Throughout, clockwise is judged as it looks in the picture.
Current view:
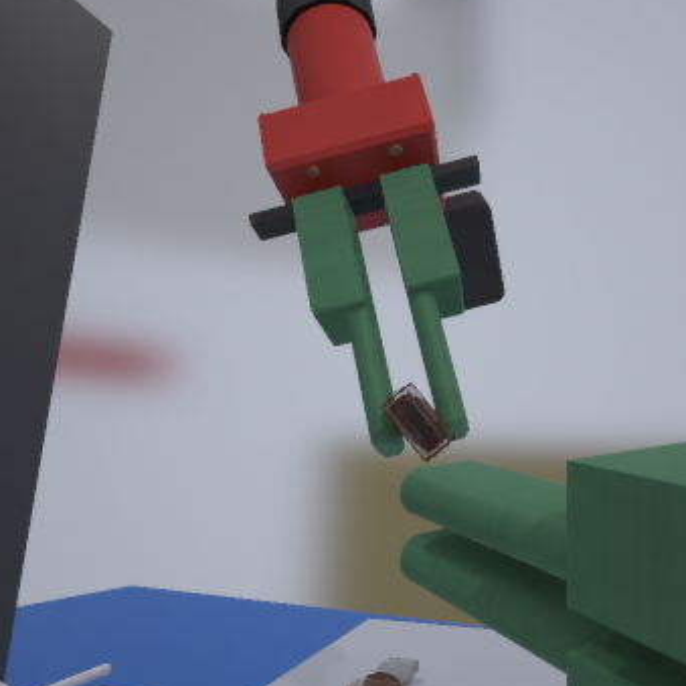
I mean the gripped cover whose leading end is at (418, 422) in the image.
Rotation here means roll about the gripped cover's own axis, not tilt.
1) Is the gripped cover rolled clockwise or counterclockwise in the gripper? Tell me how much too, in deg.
Counterclockwise, 26°

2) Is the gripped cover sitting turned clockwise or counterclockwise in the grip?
Counterclockwise

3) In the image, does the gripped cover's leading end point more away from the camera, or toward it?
Toward
